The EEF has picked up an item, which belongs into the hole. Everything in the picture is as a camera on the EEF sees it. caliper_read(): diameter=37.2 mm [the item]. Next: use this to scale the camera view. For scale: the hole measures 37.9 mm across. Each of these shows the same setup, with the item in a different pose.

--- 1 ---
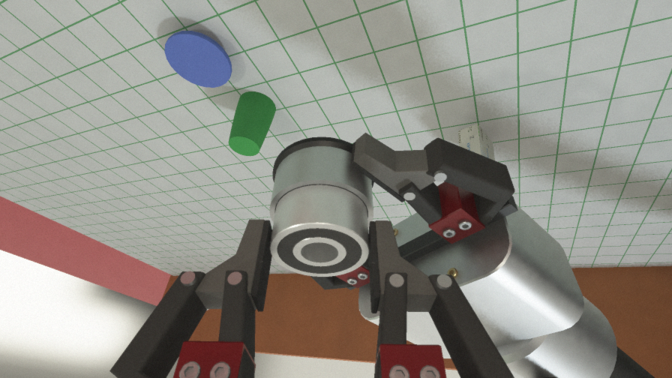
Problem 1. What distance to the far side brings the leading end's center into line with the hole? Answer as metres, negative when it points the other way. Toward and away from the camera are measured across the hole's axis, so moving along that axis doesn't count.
0.0000
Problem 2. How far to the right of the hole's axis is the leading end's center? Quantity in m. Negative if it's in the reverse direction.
0.0000
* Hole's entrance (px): (321, 215)
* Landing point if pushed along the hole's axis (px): (321, 215)

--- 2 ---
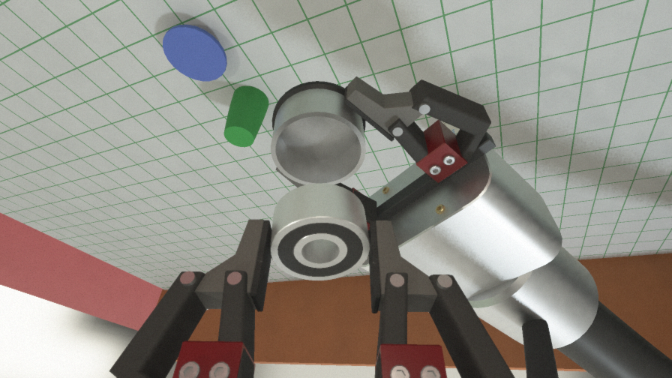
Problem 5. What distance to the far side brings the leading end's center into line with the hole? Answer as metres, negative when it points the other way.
-0.0106
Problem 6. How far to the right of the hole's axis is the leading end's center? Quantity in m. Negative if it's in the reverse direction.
0.0009
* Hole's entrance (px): (318, 152)
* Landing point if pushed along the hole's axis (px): (320, 170)

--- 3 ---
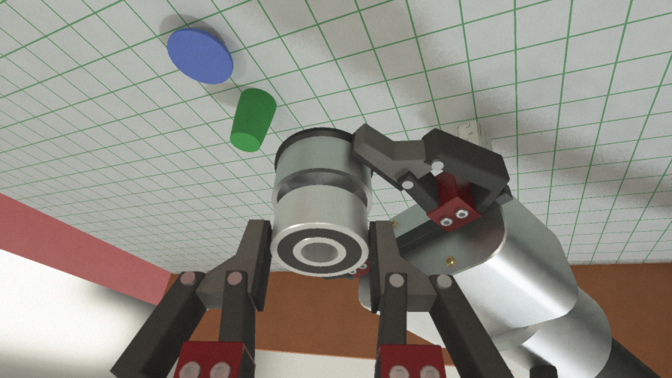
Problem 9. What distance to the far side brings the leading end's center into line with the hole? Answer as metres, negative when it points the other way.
0.0000
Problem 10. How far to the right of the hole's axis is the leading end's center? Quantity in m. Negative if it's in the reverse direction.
0.0000
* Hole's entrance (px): (322, 203)
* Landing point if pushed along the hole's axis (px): (322, 203)

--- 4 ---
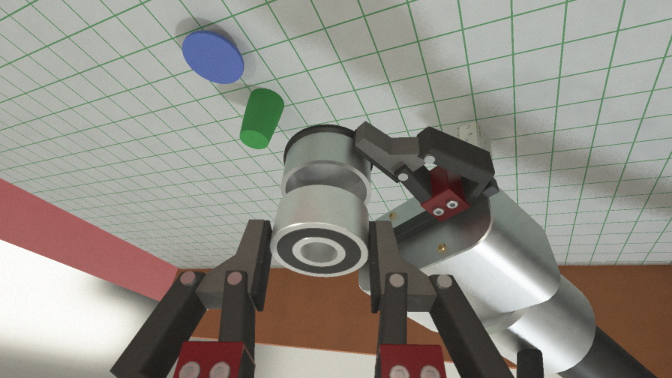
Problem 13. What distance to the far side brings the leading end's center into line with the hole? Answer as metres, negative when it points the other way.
0.0096
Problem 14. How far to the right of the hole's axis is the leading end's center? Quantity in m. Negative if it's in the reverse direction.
-0.0006
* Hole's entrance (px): (326, 193)
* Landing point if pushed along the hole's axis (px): (325, 178)

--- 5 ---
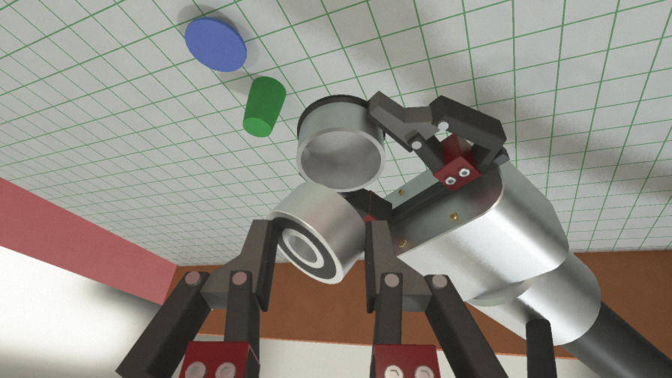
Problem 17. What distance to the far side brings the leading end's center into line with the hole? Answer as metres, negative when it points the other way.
0.0019
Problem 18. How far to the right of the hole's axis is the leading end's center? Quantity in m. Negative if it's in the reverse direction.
-0.0043
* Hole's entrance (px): (340, 162)
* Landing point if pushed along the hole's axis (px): (331, 159)

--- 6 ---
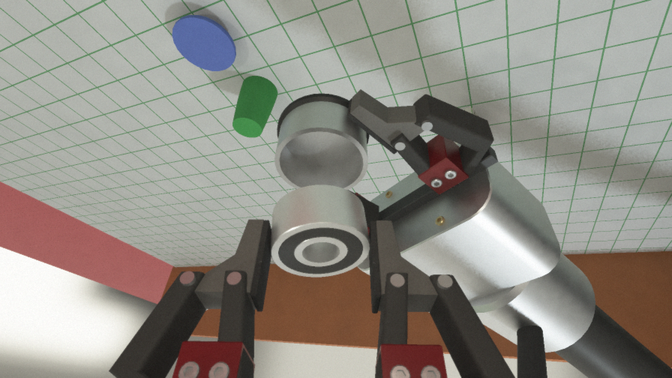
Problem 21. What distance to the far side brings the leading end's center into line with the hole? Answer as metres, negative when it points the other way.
-0.0023
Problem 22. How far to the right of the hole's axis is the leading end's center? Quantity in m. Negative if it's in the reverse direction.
0.0002
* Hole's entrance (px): (321, 164)
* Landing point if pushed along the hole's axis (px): (321, 168)
